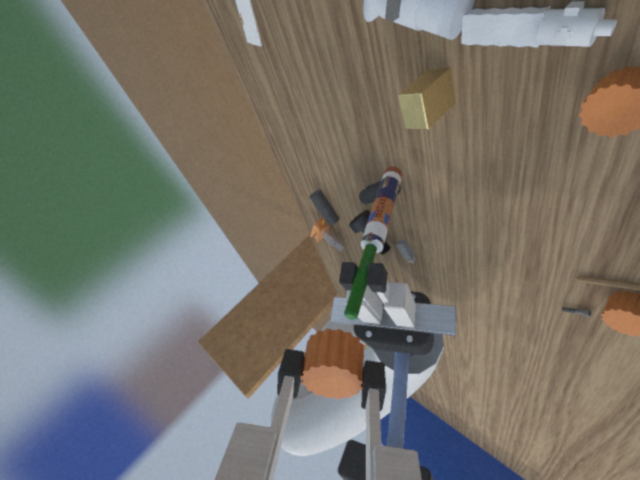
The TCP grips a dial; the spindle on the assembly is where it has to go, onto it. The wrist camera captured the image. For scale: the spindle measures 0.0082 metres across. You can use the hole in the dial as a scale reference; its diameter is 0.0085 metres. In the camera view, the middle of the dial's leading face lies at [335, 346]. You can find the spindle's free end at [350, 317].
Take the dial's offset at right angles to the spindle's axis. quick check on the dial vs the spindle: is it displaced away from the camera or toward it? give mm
toward the camera, 12 mm
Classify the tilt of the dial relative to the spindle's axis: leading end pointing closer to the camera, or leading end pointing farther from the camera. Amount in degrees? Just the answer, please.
Farther, 10 deg
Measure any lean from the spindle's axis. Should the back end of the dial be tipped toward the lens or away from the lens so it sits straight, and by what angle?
Away from the lens, 10°
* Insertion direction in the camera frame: [0.31, -0.70, 0.65]
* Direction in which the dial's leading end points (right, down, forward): [0.13, -0.62, 0.78]
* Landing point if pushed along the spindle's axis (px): [348, 304]
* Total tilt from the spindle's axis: 13 deg
